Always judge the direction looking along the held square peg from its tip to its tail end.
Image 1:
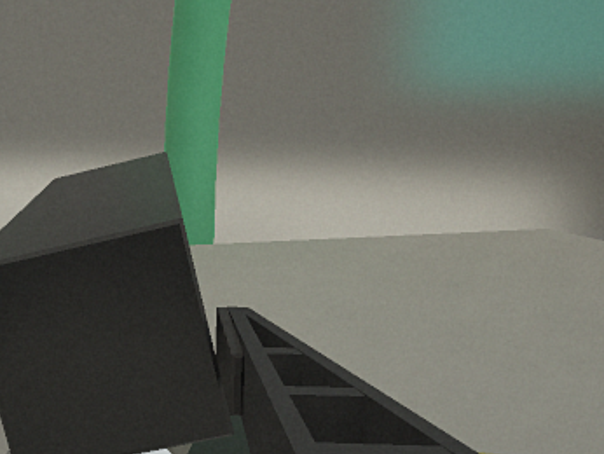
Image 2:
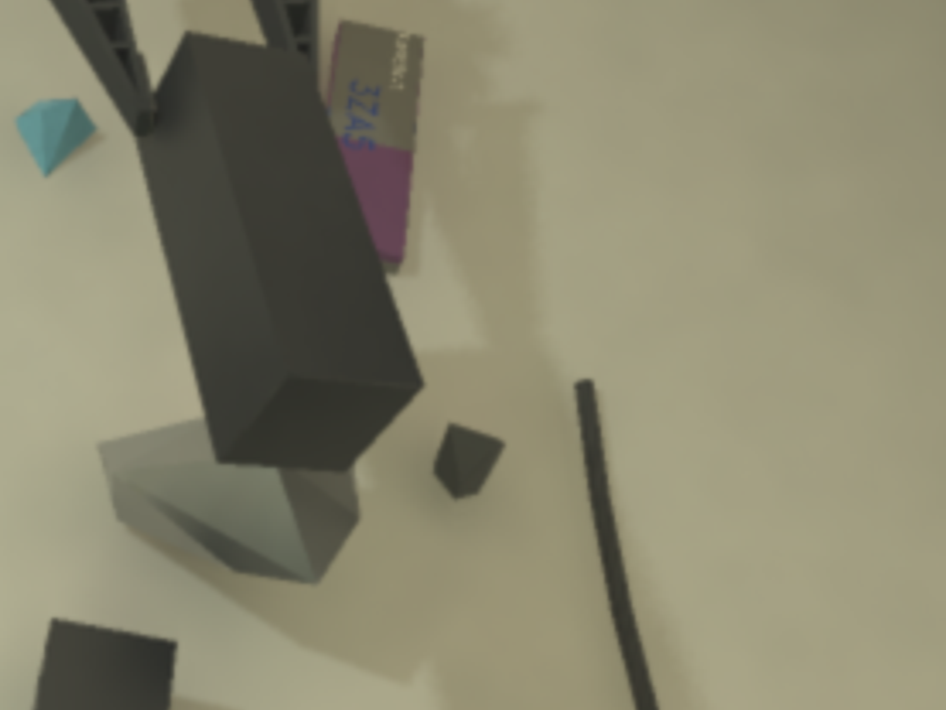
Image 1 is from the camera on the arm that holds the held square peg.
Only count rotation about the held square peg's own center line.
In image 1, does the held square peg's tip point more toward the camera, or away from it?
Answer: Away
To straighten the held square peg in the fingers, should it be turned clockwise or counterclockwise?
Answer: Counterclockwise
